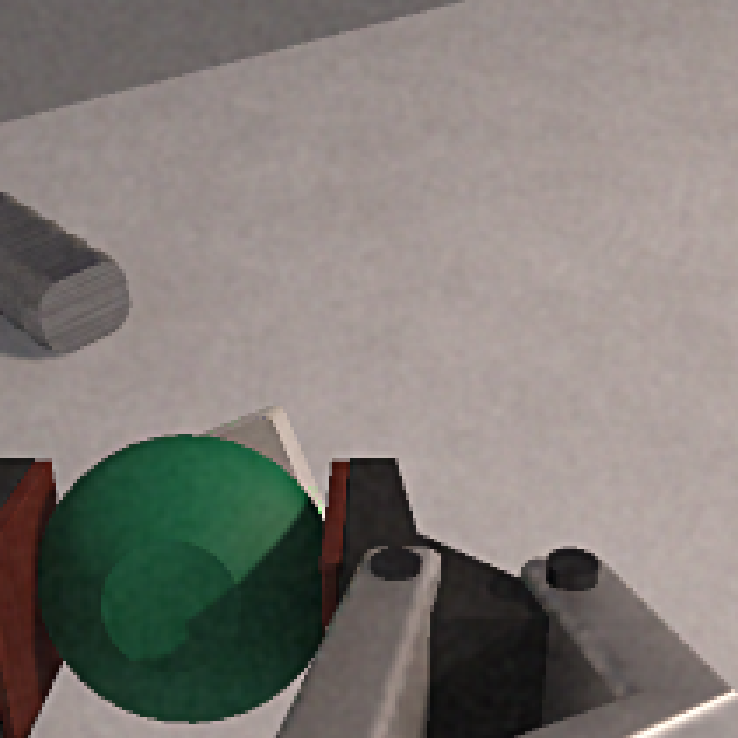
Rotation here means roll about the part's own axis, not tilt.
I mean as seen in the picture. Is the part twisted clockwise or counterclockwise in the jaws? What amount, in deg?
Counterclockwise, 22 deg
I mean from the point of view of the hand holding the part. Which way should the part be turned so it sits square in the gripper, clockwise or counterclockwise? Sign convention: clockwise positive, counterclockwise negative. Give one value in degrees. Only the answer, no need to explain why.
22
